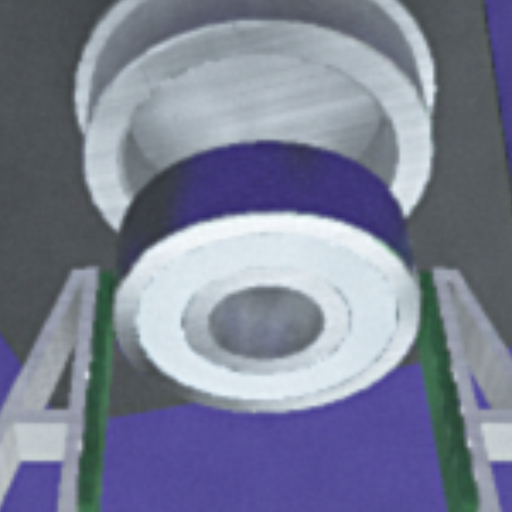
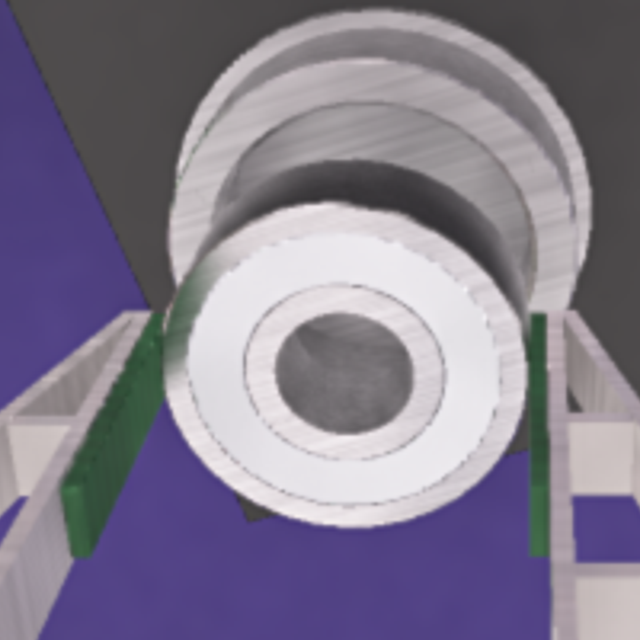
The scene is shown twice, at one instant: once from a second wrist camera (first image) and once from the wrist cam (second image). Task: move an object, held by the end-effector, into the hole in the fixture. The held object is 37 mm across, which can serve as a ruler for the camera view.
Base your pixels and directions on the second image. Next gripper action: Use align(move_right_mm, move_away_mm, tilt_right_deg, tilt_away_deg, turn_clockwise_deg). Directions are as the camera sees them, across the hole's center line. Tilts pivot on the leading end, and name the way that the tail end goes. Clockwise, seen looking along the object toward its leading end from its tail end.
align(0.0, -0.1, 0, 0, 0)
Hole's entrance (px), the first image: x=257, y=166
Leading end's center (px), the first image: x=262, y=249
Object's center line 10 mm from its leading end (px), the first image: x=265, y=310
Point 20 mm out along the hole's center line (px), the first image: x=263, y=275
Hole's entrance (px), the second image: x=373, y=257
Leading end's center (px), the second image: x=358, y=319
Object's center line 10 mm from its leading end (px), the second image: x=347, y=364
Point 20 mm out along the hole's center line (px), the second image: x=353, y=337
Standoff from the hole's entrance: 16 mm
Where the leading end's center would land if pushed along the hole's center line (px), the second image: x=372, y=257
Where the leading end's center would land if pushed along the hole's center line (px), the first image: x=257, y=165
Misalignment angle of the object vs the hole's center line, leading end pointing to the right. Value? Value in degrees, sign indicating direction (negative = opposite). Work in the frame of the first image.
0
